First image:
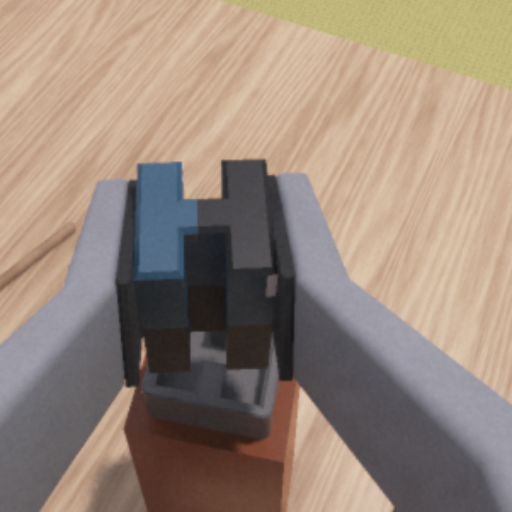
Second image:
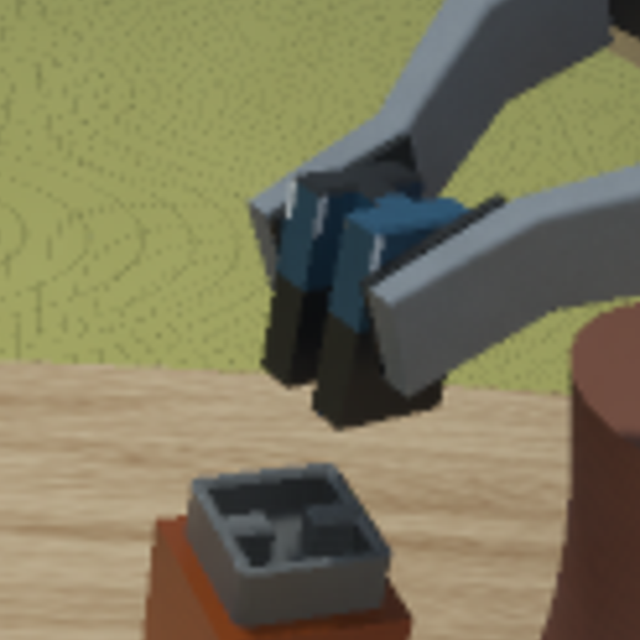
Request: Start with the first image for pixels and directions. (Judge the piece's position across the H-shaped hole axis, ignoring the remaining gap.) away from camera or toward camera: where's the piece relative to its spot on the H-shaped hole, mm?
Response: toward camera, 6.7 mm
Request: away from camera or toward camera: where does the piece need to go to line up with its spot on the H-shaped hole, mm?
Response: away from camera, 6.7 mm
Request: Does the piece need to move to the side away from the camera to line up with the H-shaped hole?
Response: Yes
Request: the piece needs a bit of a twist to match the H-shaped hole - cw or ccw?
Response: cw
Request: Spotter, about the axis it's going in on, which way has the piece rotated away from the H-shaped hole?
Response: Counterclockwise
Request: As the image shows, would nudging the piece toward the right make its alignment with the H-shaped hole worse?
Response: No
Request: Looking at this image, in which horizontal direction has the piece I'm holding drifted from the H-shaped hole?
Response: To the left.
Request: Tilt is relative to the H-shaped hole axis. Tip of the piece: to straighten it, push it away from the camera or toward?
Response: Toward
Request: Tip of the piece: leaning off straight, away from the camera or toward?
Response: Away
